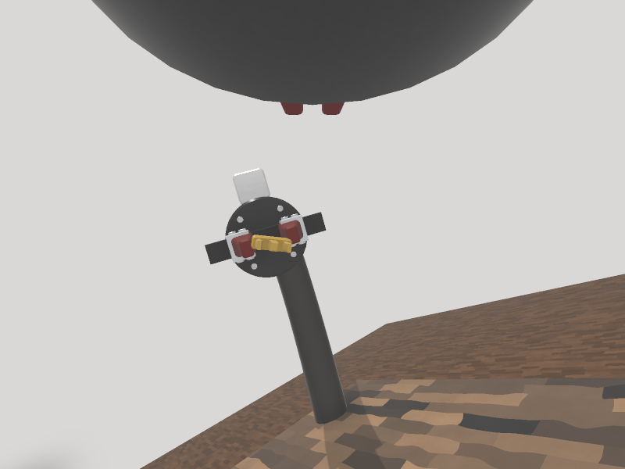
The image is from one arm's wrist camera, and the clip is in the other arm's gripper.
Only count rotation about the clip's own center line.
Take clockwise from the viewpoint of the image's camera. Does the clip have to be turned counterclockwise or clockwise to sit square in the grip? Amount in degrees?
counterclockwise, 22 degrees
